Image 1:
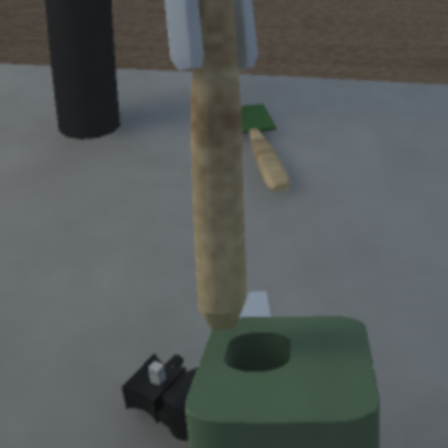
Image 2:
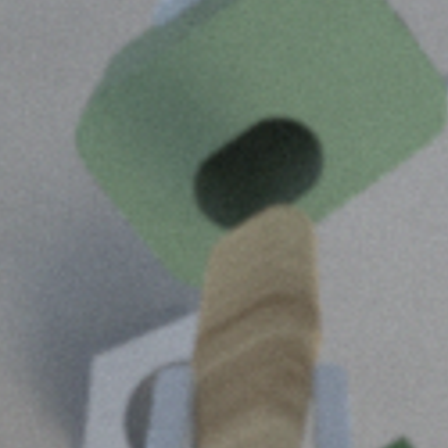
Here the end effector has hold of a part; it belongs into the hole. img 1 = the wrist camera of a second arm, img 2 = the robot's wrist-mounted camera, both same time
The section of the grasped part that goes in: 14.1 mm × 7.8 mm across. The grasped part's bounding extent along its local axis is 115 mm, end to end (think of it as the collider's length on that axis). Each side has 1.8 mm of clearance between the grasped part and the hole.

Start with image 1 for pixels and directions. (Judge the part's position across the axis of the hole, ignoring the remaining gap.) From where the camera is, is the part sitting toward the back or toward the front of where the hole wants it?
back
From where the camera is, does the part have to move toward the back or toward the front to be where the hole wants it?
front
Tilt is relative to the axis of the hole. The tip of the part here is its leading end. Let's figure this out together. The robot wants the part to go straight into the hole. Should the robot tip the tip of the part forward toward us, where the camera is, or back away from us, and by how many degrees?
Back away from us, 2 degrees.
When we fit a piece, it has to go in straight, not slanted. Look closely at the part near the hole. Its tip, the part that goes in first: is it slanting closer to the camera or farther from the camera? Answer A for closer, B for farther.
A
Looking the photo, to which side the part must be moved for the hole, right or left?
Right
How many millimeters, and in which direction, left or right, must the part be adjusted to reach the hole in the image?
5.7 mm, right
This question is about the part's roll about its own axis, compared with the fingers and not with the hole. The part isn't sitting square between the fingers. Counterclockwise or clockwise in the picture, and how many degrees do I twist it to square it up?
Clockwise, 32°
